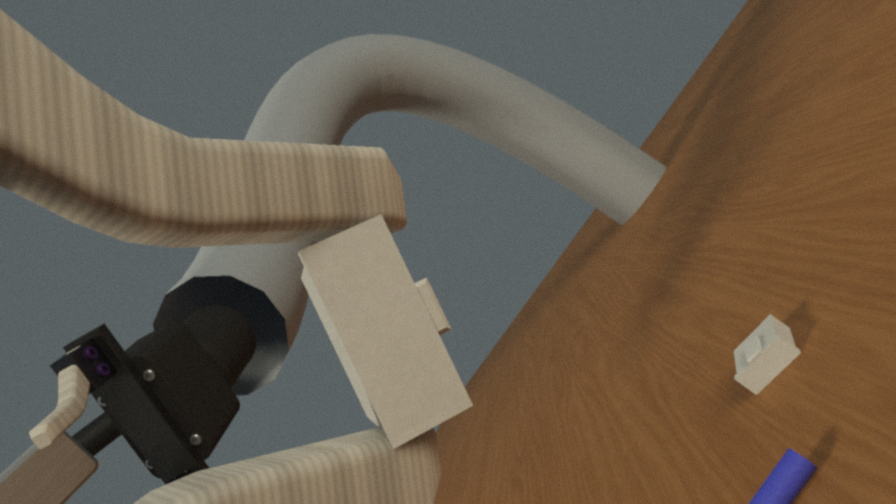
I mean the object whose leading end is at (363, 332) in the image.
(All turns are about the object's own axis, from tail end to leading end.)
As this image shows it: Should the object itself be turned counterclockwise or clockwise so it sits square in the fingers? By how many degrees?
18.2° clockwise

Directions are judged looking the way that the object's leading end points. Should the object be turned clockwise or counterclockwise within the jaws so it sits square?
Clockwise

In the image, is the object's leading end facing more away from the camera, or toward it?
Away
